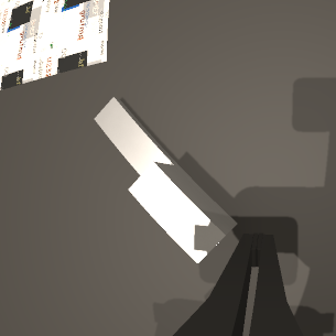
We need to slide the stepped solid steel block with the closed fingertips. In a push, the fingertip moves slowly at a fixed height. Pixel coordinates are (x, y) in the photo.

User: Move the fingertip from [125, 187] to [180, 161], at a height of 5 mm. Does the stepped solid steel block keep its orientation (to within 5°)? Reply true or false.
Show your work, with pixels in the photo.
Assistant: In the photo, it goes mostly right.
The center of mass is at [172, 191]. Projected to the push's height, it's at [180, 191].
The push's line passes above the center of mass.
Pushing right, above the center of mass, turns it clockwise.
Answer: false
